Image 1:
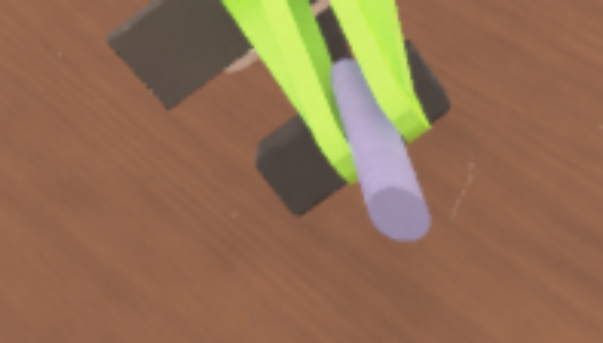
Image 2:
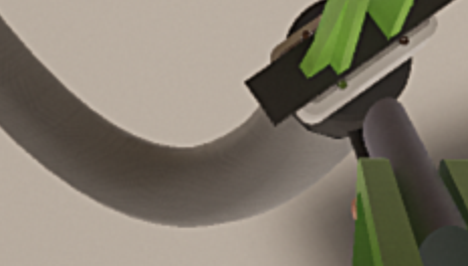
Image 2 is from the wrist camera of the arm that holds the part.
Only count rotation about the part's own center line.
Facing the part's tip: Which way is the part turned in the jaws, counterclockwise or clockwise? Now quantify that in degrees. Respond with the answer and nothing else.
13° counterclockwise

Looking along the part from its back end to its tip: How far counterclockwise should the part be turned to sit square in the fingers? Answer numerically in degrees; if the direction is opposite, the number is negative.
+13

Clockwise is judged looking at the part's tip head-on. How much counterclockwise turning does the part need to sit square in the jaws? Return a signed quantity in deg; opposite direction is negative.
-13

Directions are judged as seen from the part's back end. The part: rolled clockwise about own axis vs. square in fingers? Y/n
Yes
